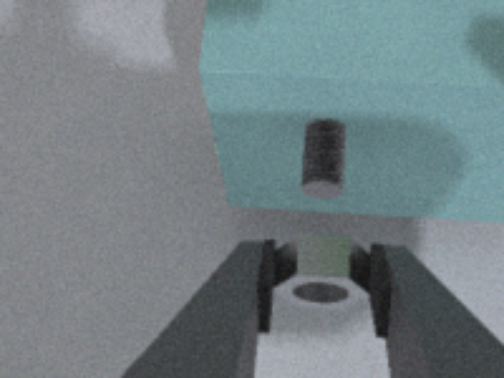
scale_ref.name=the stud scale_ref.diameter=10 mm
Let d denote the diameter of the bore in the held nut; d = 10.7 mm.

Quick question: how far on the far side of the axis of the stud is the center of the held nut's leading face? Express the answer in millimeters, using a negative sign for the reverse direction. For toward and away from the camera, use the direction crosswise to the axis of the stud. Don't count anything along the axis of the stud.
-25
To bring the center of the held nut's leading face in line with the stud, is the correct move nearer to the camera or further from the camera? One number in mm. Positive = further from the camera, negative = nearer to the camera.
25
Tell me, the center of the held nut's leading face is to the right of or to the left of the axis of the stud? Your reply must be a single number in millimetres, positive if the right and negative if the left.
1
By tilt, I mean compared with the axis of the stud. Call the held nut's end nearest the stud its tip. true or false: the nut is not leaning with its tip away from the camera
false
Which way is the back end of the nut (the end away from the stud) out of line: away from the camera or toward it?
Toward it
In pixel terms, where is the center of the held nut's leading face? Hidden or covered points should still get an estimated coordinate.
(323, 251)
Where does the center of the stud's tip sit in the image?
(321, 191)
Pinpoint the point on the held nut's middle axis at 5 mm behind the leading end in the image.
(321, 275)
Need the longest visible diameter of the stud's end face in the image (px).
42 px
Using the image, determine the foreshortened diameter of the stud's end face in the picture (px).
16 px
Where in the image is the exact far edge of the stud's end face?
(321, 199)
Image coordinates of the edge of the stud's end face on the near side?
(322, 183)
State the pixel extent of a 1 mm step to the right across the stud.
4.4
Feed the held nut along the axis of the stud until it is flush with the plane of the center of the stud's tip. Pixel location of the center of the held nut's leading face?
(329, 145)
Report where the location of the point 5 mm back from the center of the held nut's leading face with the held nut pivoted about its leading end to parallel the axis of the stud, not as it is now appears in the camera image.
(321, 276)
